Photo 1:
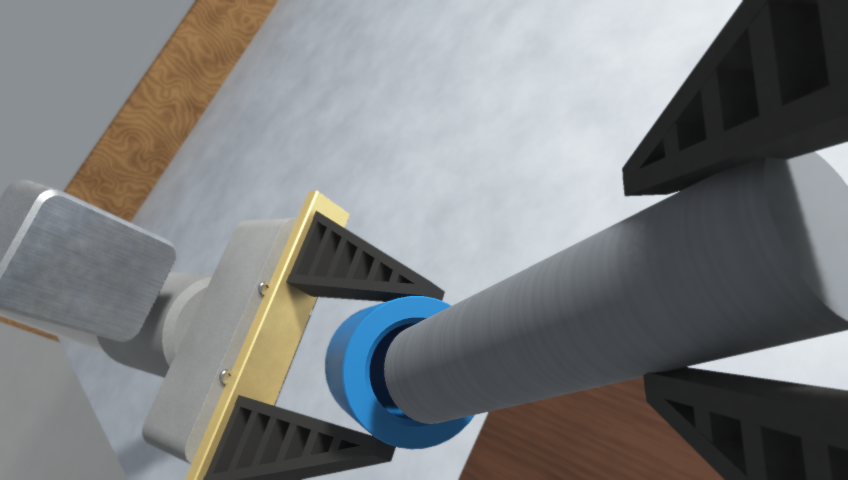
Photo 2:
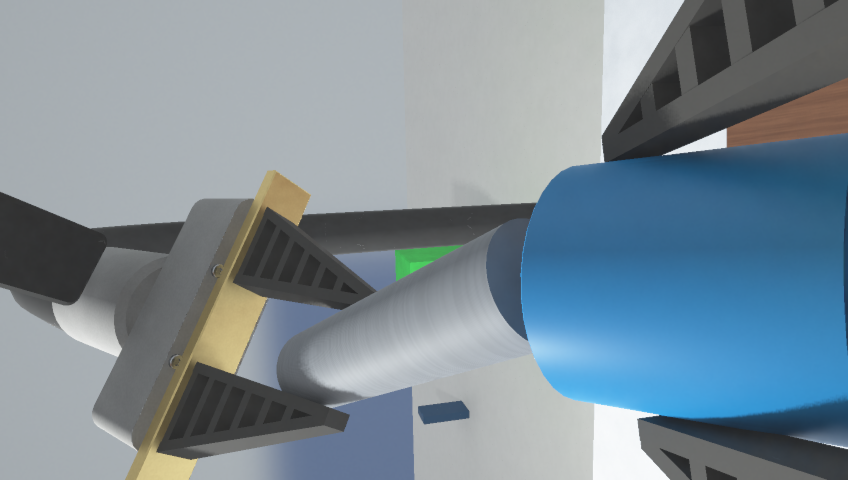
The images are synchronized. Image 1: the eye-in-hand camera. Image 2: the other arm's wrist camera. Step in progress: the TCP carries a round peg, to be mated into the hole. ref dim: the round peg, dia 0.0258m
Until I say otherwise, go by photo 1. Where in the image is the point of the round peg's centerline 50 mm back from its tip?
(554, 327)
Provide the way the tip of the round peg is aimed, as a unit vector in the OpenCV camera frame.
[-0.51, 0.36, 0.78]
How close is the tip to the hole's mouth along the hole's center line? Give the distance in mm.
10 mm
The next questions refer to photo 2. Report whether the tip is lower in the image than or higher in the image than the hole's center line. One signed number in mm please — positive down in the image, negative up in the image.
0
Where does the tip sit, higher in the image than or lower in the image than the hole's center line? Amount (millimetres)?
0 mm
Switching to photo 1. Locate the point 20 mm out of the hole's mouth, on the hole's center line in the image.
(437, 375)
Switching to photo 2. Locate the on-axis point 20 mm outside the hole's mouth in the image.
(497, 279)
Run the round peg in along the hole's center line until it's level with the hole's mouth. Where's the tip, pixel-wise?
(586, 281)
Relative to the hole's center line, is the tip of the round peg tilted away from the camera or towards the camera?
towards
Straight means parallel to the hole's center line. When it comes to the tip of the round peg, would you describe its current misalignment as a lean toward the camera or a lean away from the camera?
Toward
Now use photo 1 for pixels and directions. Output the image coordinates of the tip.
(428, 372)
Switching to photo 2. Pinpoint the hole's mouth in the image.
(586, 281)
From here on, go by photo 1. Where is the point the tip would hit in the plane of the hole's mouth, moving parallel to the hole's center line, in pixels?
(418, 371)
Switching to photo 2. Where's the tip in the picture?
(538, 280)
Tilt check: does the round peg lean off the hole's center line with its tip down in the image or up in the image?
up
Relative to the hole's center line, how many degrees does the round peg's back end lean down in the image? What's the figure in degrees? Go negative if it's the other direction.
17
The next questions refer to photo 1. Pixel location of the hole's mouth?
(417, 371)
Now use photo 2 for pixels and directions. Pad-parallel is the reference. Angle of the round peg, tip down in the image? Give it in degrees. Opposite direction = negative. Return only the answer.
-14
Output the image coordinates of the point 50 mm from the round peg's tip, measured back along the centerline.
(402, 335)
